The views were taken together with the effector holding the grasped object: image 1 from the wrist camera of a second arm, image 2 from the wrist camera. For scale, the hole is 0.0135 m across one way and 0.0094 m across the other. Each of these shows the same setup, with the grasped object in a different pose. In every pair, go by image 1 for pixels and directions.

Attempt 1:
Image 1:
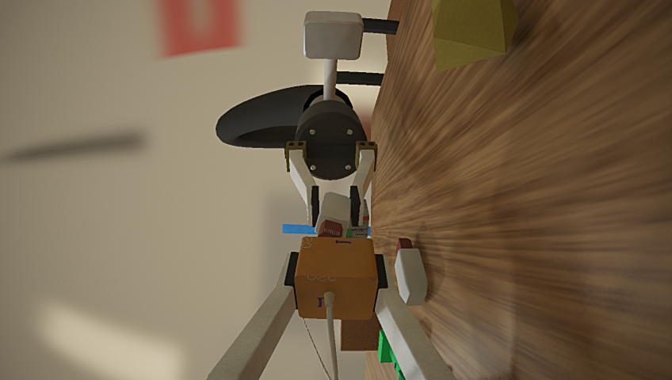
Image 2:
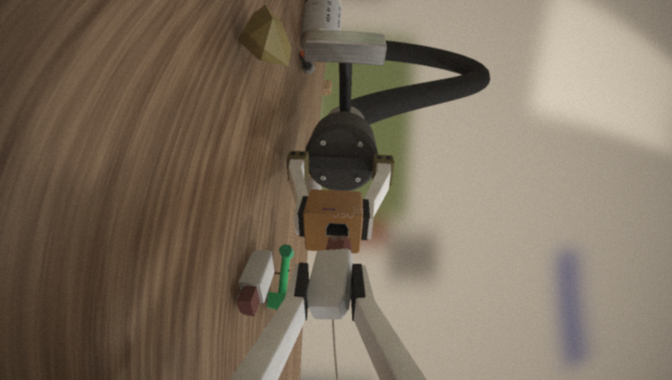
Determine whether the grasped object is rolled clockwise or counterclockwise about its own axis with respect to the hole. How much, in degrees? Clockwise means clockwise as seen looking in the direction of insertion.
Counterclockwise, 14°

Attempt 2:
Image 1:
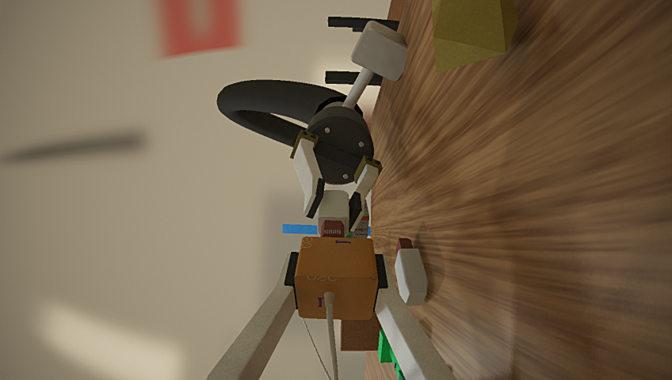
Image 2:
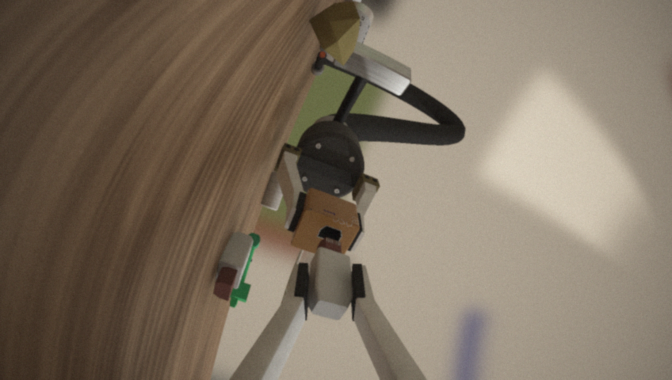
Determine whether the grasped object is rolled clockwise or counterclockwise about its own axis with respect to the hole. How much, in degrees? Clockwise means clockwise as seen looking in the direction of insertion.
0°
